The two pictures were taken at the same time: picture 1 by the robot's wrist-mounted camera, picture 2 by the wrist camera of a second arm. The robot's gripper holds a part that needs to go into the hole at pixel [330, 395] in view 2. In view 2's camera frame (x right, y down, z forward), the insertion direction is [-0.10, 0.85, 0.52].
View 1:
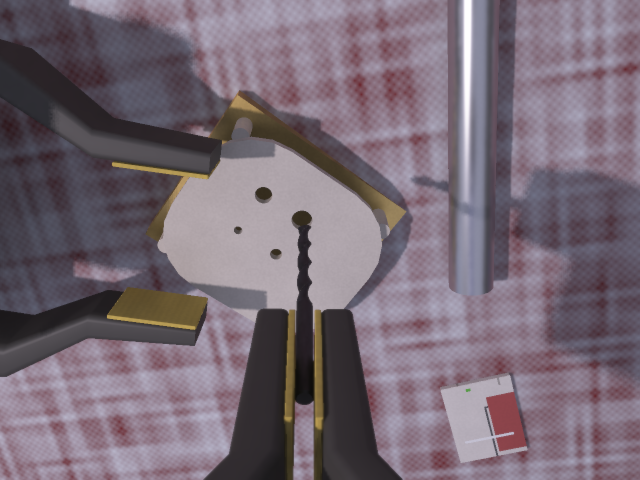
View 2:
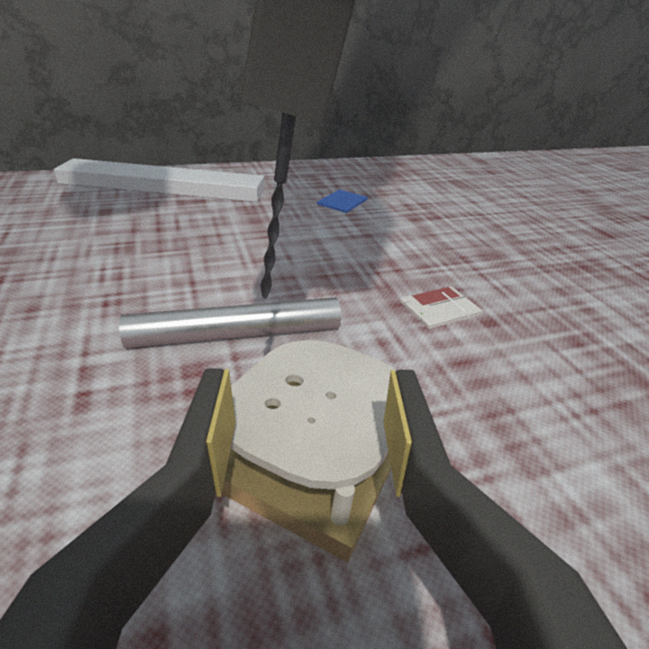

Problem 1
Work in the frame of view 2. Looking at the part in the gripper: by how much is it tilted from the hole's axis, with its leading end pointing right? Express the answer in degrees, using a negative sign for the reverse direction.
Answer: -5
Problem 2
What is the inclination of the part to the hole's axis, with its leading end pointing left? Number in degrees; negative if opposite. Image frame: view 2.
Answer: 5
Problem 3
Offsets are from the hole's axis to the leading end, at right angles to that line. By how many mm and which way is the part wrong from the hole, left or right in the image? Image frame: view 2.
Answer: 23.0 mm left
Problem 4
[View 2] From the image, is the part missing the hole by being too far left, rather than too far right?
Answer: Yes
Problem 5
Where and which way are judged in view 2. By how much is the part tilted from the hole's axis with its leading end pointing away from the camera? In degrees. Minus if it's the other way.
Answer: -1
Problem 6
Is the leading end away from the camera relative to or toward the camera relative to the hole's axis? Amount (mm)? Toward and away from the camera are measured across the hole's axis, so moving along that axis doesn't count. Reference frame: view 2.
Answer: 5.1 mm away
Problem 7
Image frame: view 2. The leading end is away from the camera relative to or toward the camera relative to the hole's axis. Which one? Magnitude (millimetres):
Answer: 5.1 mm away
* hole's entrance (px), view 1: (276, 254)
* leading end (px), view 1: (304, 227)
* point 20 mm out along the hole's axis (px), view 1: (272, 286)
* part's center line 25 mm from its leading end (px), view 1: (304, 283)
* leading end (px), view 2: (264, 296)
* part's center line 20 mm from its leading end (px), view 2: (273, 230)
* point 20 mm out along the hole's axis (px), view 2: (338, 343)
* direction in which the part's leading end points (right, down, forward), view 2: [-0.18, 0.84, 0.50]
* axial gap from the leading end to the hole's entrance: 30.8 mm
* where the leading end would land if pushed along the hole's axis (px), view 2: (261, 378)
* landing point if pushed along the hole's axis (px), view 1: (305, 184)
